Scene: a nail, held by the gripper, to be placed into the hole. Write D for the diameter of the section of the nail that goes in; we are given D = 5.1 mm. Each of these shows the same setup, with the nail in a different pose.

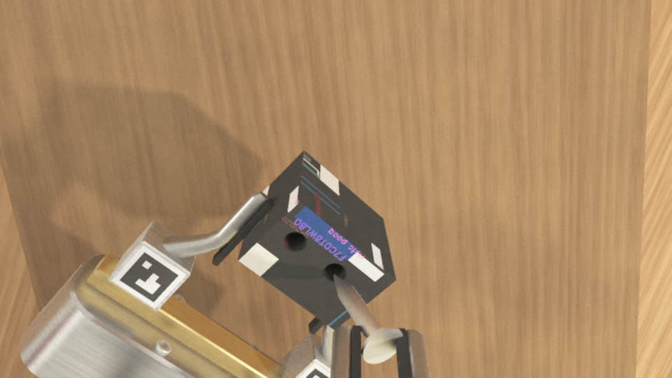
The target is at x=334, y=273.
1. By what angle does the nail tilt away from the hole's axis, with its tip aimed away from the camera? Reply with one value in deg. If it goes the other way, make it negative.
-6

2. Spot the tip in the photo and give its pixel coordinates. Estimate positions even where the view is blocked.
x=334, y=275

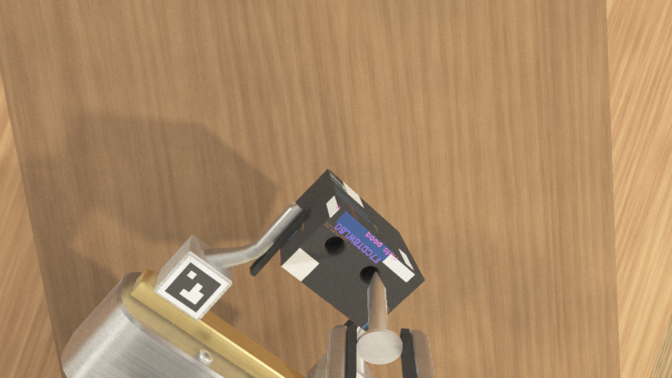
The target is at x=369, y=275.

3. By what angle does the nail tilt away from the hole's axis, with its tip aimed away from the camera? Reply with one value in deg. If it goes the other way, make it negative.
-6

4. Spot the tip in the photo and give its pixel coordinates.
x=375, y=272

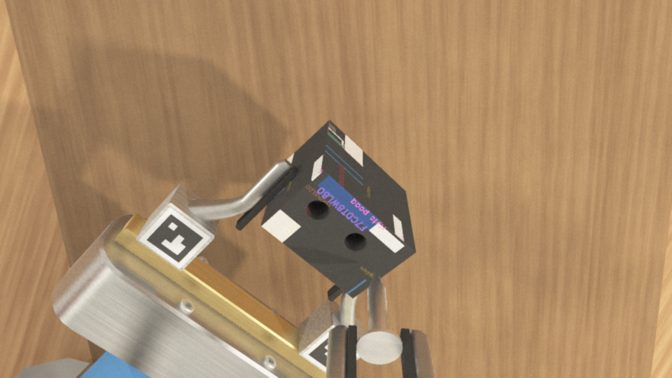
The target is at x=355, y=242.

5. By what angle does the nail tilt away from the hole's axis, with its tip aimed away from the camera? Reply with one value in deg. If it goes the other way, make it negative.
0

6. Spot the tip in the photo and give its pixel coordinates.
x=375, y=272
